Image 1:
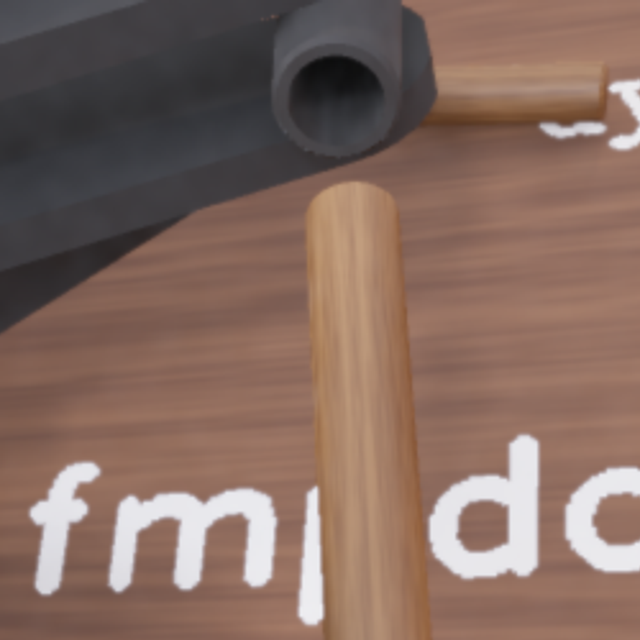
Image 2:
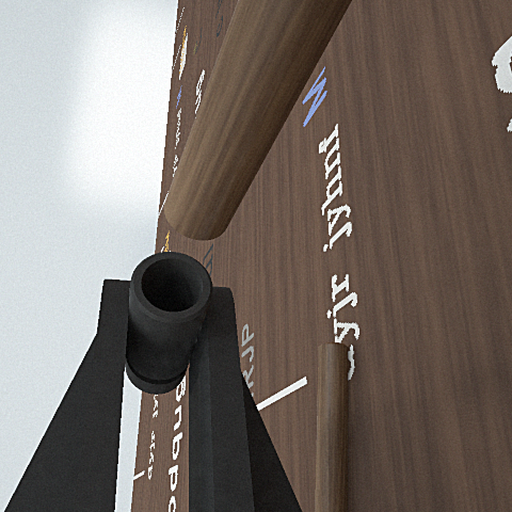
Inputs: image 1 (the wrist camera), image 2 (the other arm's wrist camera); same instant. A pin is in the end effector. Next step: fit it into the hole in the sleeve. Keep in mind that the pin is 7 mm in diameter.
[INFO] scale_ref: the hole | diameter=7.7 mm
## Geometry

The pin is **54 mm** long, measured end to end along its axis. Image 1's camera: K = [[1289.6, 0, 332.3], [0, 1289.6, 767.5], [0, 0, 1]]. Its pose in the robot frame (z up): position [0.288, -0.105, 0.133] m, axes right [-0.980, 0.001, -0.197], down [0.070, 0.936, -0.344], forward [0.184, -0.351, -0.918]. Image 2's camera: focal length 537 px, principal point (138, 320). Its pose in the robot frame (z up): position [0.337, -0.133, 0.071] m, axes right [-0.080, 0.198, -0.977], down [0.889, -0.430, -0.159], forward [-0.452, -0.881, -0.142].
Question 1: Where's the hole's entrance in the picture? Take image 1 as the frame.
(336, 102)
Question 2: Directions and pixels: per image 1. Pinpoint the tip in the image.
(351, 213)
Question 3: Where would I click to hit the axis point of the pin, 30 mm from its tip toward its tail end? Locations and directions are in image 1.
(373, 564)
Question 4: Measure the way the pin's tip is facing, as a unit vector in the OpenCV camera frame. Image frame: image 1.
[-0.04, -0.93, 0.36]
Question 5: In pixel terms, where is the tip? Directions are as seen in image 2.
(195, 216)
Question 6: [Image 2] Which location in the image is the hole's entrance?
(172, 284)
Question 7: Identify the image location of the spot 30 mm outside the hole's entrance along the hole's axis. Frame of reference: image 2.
(213, 77)
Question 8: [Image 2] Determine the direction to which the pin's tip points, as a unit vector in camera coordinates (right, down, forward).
[-0.20, 0.47, 0.86]
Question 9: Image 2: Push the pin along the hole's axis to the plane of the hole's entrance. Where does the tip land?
(181, 276)
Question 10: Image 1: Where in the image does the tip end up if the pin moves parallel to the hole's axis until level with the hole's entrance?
(355, 112)
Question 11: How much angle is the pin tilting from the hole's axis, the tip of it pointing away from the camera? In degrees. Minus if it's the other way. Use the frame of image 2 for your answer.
-3.5
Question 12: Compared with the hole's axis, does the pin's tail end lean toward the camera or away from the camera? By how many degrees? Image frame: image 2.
Away, 3.5 degrees
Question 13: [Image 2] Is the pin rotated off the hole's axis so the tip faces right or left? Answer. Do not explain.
Left
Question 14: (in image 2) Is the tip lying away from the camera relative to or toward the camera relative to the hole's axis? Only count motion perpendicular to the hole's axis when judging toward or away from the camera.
Away
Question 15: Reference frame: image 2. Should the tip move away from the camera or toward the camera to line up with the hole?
Toward
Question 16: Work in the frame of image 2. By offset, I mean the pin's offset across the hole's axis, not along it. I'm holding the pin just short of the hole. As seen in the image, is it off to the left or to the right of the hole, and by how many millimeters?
To the right, 0.9 mm
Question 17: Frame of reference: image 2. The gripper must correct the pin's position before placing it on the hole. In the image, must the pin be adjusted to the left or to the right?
To the left
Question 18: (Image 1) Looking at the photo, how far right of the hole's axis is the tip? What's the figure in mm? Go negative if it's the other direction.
1.5
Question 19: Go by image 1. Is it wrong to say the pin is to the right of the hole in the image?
No
